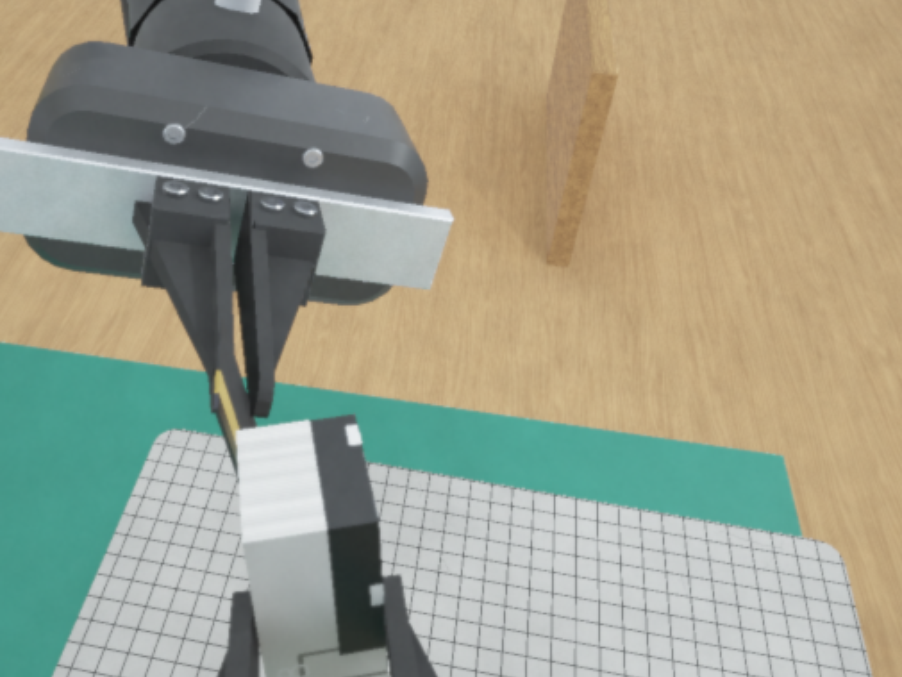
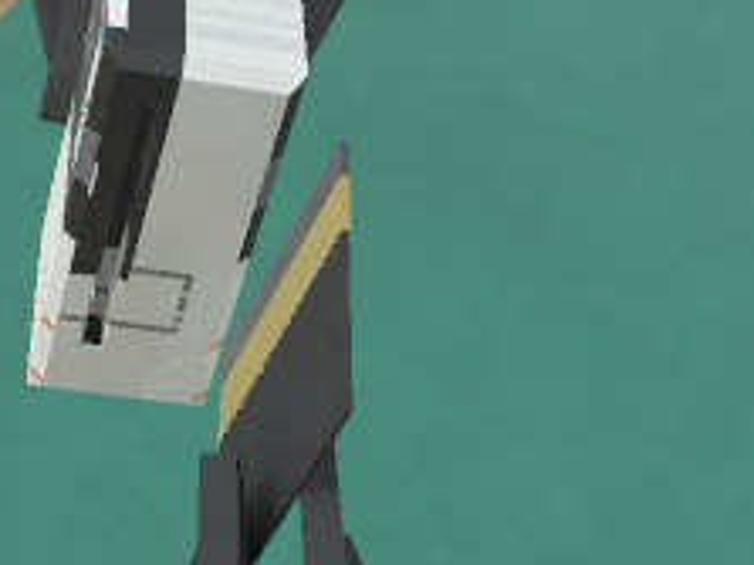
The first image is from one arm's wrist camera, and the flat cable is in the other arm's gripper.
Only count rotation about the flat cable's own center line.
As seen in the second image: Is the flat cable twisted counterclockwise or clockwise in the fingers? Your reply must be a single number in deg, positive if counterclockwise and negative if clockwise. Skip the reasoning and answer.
-25
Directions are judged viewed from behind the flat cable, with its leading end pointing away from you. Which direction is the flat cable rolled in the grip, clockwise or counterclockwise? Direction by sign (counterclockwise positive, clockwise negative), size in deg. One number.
-25
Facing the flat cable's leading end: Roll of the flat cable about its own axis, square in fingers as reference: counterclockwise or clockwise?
Counterclockwise
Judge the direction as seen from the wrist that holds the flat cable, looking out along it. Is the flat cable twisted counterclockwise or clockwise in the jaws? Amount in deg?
Clockwise, 25°
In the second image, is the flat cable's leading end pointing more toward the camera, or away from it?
Away
